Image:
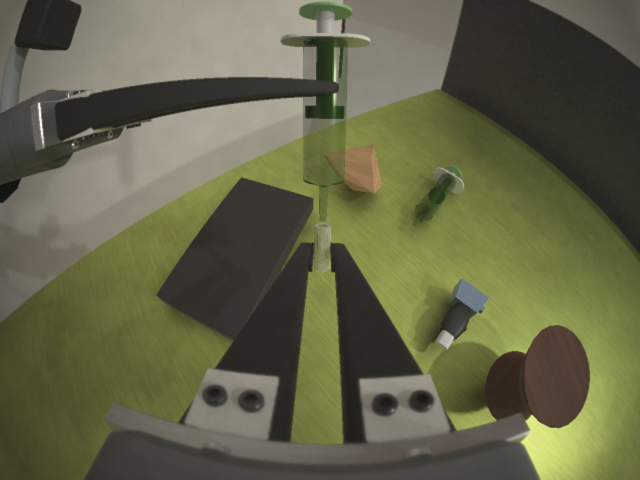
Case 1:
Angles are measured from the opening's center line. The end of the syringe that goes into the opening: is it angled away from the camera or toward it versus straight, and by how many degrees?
Away from the camera, 7°
